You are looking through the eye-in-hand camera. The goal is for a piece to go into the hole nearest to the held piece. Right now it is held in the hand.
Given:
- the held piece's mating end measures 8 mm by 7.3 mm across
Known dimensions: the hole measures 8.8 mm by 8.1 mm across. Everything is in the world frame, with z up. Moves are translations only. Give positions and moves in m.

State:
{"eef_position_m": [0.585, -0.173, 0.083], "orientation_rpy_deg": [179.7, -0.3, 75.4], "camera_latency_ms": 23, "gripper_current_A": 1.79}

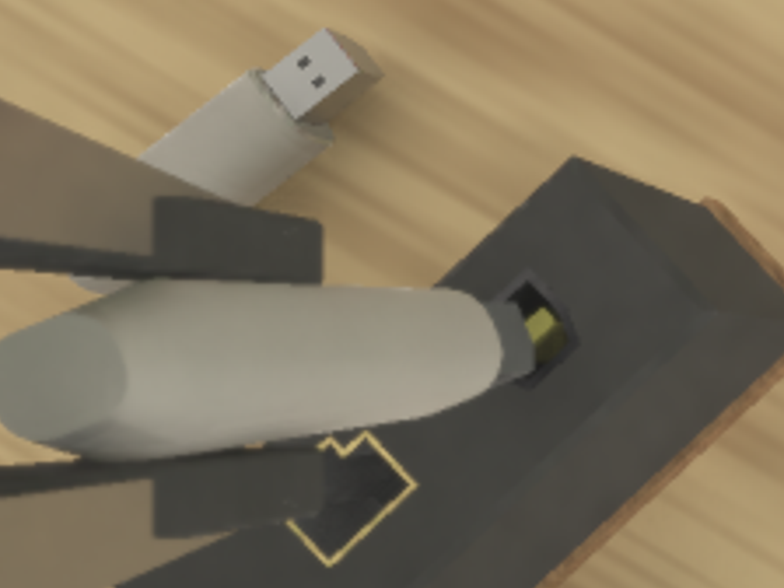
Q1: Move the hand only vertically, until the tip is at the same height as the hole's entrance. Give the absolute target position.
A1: [0.585, -0.173, 0.081]
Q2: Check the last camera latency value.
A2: 23 ms
